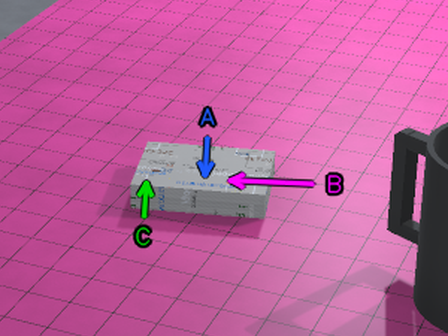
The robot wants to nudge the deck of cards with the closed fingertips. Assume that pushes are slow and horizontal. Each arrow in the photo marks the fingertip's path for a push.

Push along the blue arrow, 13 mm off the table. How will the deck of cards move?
It slides along with almost no turn.
